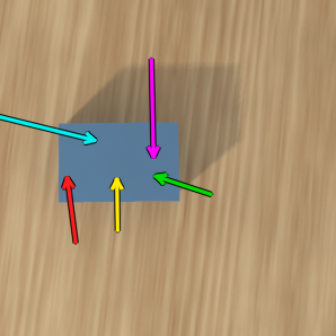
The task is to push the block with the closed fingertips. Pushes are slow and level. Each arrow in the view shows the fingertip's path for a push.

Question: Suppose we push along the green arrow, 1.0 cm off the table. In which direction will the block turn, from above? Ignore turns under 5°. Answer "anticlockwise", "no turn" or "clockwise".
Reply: no turn
